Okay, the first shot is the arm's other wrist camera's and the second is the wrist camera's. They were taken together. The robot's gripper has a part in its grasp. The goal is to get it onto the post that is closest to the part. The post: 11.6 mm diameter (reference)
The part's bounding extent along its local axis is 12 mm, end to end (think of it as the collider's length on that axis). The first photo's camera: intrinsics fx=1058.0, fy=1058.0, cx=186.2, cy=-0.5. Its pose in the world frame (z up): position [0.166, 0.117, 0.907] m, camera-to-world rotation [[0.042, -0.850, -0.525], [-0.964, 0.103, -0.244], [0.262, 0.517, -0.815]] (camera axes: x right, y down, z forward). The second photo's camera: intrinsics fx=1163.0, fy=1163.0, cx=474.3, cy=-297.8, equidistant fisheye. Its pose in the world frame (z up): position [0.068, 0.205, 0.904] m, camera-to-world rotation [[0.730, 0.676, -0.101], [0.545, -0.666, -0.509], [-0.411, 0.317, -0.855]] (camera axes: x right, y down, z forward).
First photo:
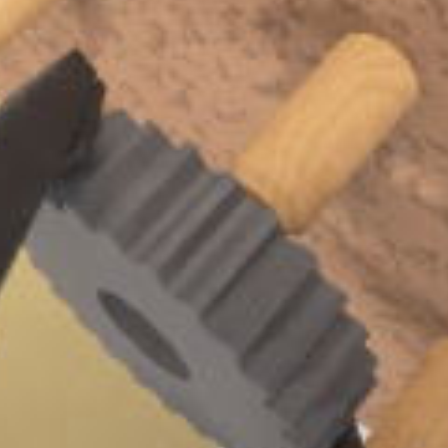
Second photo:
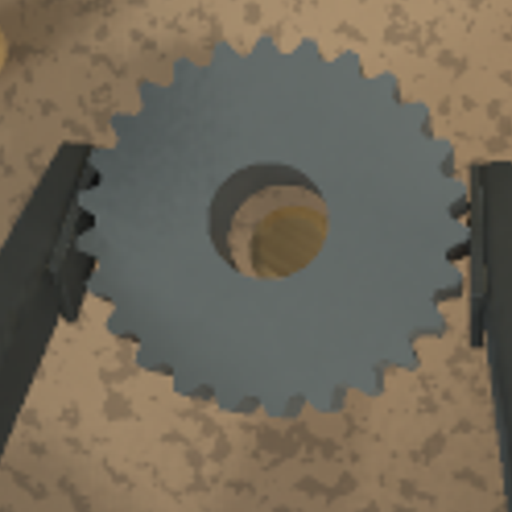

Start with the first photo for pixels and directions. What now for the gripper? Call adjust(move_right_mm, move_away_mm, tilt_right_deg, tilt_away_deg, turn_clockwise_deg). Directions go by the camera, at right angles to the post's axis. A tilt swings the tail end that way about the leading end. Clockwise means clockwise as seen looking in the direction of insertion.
adjust(0.1, 0.0, 0, 0, 0)
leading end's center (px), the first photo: (214, 253)
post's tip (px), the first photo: (255, 209)
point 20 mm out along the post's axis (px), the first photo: (136, 344)
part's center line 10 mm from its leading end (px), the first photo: (154, 322)
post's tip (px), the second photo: (293, 247)
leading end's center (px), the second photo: (284, 238)
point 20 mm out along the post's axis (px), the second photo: (264, 218)
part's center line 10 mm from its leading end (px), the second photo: (270, 223)
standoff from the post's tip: 7.1 mm
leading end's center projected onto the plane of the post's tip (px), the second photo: (294, 248)
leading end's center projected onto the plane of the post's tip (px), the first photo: (254, 208)
